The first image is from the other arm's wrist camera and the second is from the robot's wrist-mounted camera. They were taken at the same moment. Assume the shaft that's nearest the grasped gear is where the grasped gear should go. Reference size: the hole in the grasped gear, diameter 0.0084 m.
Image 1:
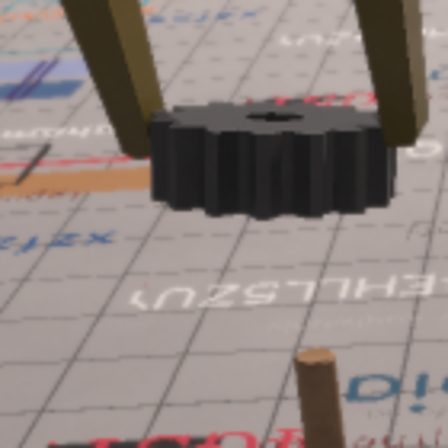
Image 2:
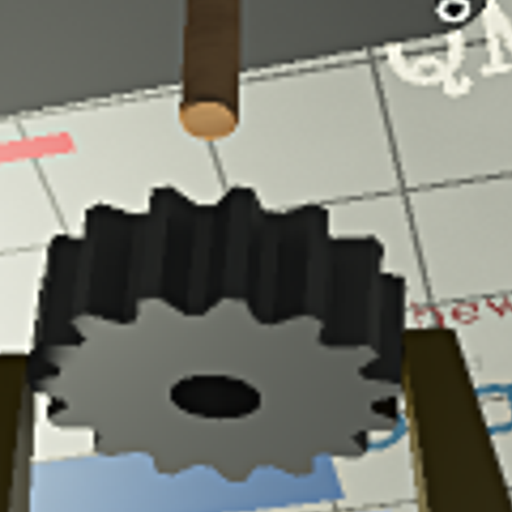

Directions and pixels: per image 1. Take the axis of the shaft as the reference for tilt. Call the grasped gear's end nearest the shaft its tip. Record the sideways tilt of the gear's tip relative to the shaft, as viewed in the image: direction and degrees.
Left, 7°
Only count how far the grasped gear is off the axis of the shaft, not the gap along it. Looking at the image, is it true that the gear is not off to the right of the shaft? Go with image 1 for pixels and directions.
Yes
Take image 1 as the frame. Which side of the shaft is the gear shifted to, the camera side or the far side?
The camera side, 0.9 mm.
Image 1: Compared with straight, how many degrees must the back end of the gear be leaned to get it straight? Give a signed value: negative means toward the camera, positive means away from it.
-8°
